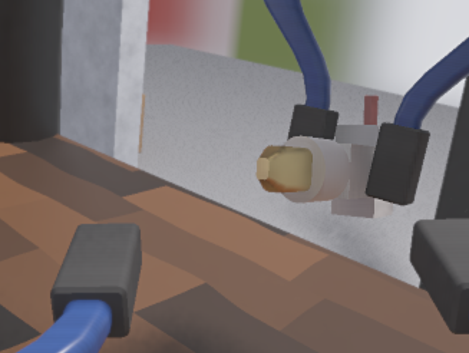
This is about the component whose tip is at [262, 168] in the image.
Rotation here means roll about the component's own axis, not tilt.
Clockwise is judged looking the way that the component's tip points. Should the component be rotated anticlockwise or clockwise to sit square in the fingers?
Anticlockwise
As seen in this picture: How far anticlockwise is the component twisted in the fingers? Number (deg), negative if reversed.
+11
